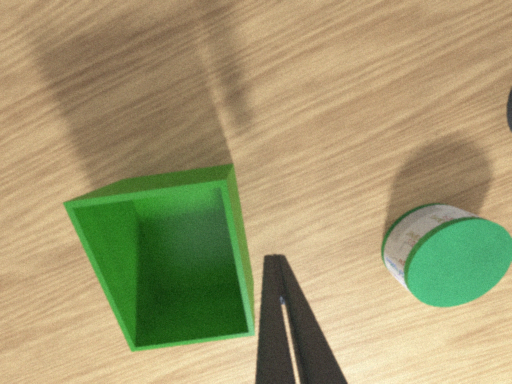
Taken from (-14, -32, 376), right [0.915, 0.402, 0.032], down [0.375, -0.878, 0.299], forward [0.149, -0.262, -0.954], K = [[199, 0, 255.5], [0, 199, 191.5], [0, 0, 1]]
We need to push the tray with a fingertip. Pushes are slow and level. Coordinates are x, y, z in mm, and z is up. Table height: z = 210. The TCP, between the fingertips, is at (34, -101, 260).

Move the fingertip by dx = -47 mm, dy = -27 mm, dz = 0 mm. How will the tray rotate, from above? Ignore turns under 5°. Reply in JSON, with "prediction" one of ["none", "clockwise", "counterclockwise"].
{"prediction": "none"}

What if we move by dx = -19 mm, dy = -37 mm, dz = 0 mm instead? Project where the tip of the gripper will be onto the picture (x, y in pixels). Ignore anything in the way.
(227, 289)

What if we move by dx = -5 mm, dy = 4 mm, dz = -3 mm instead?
(270, 247)

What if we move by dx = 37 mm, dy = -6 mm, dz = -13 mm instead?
(311, 268)

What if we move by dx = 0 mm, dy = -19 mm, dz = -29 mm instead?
(260, 254)

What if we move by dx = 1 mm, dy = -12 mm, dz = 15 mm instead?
(270, 286)

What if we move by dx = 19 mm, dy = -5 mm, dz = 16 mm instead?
(300, 289)
